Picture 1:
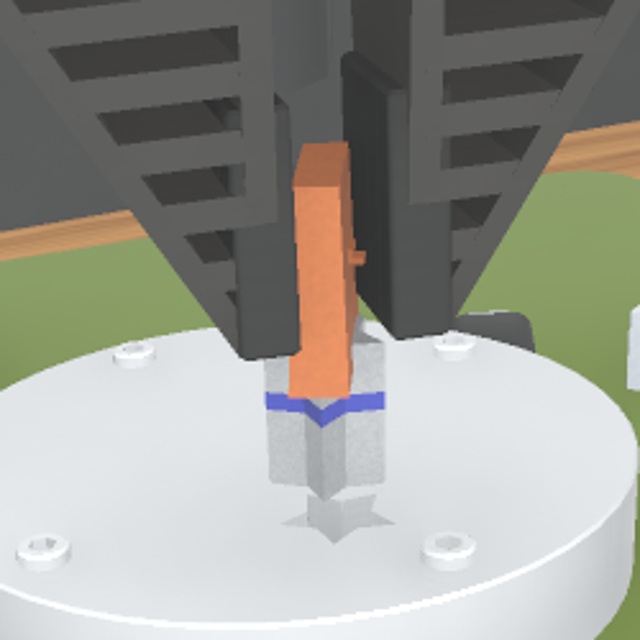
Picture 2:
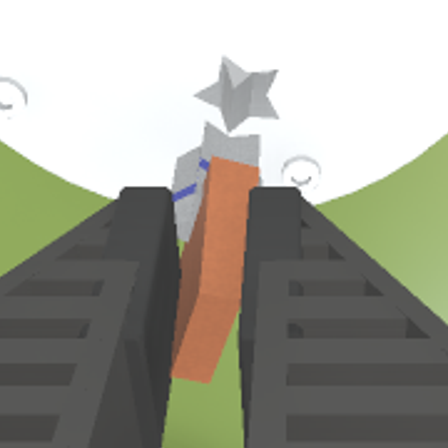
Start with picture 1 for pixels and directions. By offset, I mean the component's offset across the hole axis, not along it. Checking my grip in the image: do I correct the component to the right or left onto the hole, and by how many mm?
Right, 1.0 mm
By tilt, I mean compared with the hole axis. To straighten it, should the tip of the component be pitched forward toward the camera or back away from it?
The tip should be pitched forward toward the camera.
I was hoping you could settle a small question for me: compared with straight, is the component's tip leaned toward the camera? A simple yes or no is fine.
No
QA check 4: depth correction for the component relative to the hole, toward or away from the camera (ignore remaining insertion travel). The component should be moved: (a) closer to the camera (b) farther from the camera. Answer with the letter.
b
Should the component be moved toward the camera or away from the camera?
away from the camera
